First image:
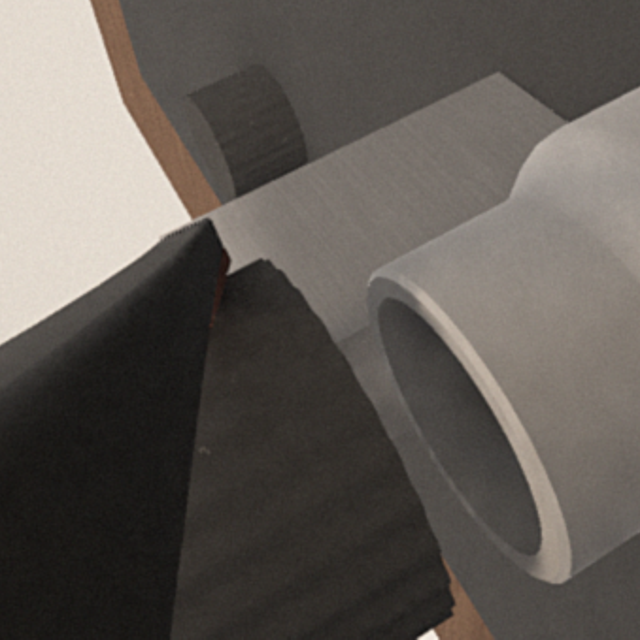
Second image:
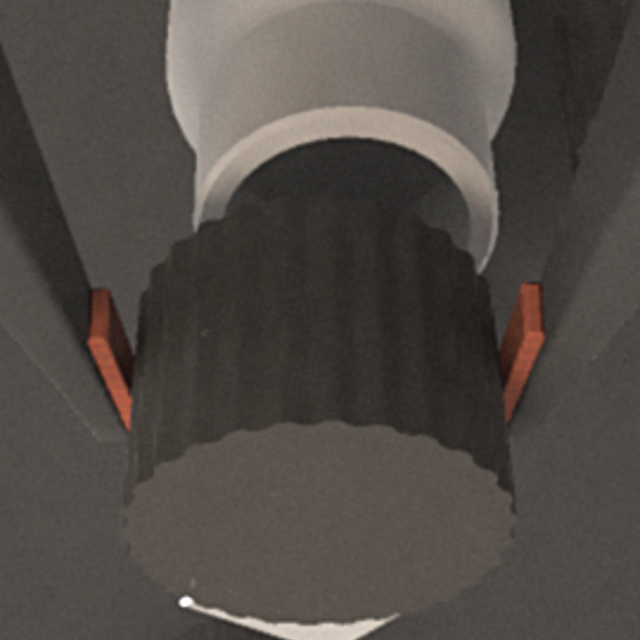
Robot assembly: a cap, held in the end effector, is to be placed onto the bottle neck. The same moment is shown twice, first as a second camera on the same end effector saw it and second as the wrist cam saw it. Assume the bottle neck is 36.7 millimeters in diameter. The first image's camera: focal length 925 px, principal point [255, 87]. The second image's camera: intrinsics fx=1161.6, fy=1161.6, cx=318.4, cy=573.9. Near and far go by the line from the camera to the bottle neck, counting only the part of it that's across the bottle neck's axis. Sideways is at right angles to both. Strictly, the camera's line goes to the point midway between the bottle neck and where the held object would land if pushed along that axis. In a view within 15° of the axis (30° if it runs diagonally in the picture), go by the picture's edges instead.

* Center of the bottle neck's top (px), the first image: [451, 421]
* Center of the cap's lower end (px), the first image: [344, 427]
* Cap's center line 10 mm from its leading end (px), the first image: [266, 472]
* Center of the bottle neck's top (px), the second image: [345, 238]
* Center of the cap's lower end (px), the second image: [316, 329]
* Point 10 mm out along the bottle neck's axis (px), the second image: [347, 301]
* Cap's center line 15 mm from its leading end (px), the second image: [317, 432]
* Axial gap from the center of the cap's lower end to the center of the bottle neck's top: 10.5 mm
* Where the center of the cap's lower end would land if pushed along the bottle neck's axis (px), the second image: [315, 265]
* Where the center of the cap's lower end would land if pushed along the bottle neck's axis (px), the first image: [422, 383]

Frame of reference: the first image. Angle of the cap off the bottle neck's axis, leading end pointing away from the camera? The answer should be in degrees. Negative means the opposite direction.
-0.5

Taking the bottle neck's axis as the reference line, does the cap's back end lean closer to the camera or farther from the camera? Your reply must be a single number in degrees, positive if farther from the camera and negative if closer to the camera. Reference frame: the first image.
0.5

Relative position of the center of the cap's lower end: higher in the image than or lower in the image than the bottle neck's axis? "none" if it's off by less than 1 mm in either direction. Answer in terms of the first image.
Higher

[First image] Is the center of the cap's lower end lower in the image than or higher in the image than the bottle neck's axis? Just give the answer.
Higher

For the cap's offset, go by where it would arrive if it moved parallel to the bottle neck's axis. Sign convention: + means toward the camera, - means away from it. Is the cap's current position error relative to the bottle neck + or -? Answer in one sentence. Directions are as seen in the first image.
The error is -.

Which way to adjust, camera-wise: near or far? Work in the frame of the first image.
Near.

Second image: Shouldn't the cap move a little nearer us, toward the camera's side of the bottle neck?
Yes

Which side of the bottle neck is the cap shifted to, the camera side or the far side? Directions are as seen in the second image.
The far side, 4.3 mm.
